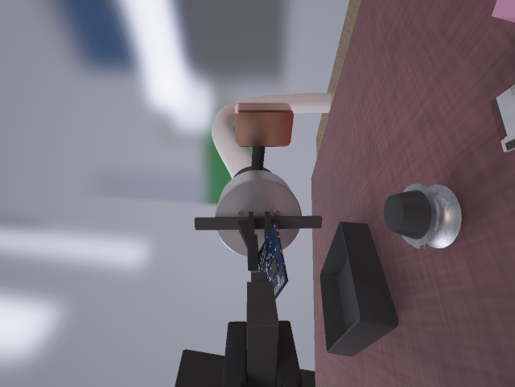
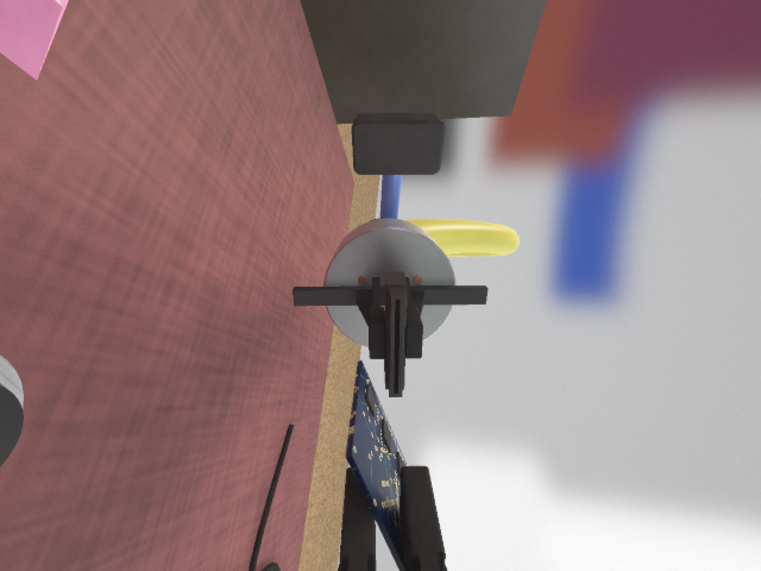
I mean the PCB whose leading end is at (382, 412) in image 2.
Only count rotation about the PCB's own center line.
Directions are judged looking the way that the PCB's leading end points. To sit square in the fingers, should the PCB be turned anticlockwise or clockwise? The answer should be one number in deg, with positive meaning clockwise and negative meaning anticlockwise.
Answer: 21
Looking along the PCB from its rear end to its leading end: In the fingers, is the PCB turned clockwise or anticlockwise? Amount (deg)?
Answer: anticlockwise, 21°
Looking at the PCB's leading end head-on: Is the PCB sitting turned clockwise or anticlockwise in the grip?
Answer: clockwise
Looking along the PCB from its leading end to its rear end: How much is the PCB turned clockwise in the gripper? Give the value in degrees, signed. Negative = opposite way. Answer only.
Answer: 21
